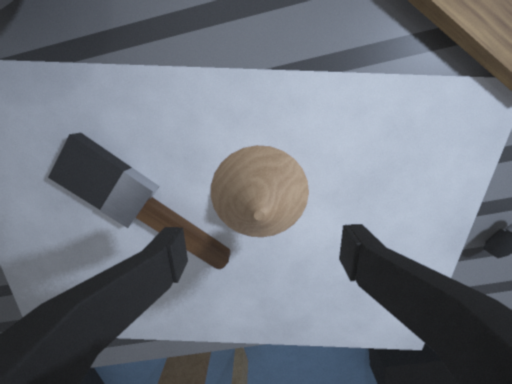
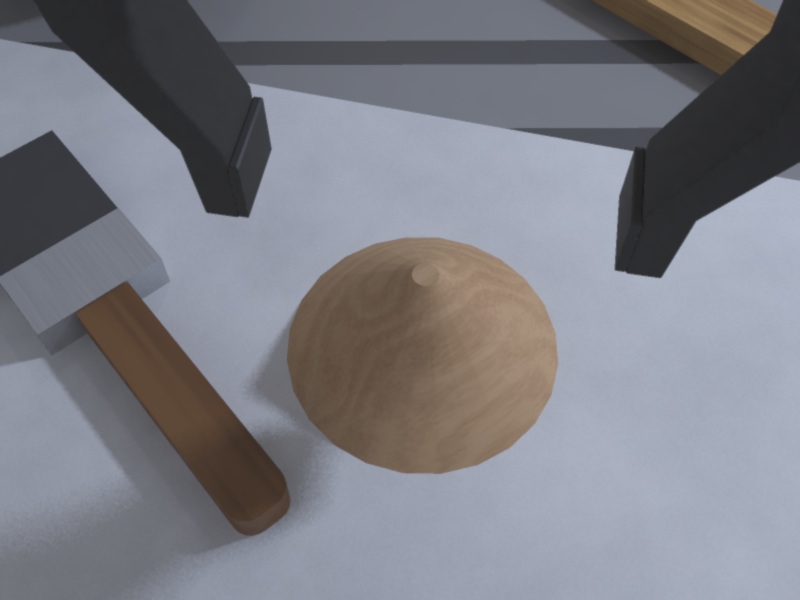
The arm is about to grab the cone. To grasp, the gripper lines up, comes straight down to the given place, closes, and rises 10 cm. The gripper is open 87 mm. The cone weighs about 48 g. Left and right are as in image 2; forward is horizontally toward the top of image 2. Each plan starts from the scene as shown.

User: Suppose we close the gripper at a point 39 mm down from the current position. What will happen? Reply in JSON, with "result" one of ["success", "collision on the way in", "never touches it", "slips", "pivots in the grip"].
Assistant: {"result": "slips"}

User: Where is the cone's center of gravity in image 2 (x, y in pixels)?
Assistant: (423, 328)

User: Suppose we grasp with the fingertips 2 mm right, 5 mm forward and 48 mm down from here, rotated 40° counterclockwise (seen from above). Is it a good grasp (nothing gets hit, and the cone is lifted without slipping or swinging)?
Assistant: No
